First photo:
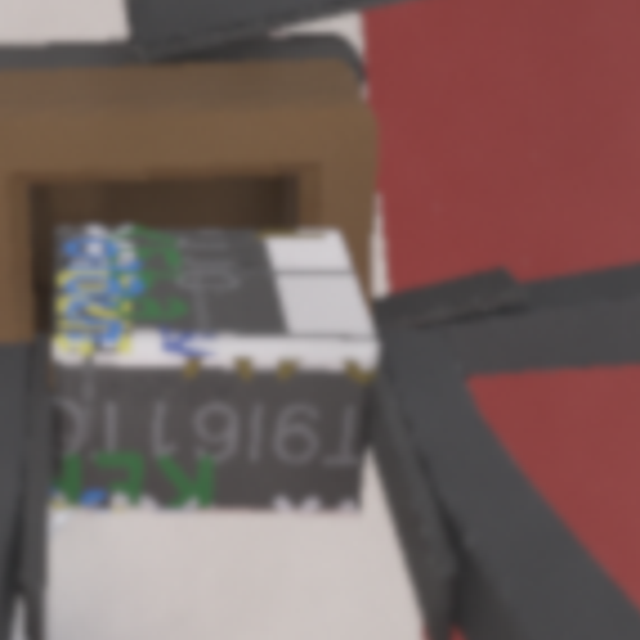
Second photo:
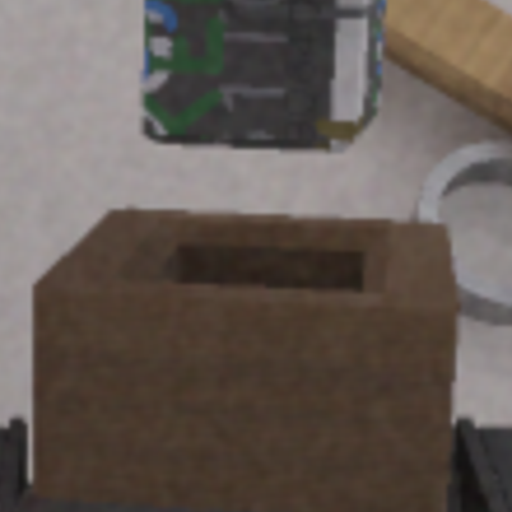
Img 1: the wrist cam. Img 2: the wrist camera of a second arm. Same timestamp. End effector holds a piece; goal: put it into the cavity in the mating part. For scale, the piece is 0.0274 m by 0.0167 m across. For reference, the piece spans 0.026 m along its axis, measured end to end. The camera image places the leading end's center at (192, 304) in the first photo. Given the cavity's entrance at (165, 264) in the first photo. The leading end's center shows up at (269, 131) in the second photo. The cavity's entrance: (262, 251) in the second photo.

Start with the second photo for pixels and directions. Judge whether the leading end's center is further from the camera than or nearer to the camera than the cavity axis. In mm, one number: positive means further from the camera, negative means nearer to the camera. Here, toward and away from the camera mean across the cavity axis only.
-2.2
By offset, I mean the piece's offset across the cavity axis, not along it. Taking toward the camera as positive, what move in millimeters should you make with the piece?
-2.2 mm
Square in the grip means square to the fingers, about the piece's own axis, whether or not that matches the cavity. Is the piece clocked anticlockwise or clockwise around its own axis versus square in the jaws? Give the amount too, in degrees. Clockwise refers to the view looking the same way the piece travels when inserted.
3.3° clockwise
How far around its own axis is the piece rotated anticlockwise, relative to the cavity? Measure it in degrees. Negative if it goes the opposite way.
-3.3
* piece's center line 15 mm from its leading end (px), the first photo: (202, 373)
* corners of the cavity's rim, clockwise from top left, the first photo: (26, 190), (302, 180), (299, 336), (34, 345)
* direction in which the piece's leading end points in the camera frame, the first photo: [0.02, -0.41, 0.91]
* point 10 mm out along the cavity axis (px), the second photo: (267, 137)
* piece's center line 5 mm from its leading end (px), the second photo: (271, 72)
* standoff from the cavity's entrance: 10.7 mm
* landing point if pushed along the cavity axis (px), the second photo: (263, 256)
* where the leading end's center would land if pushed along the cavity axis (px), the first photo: (186, 261)
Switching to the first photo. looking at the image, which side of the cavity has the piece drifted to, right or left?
right
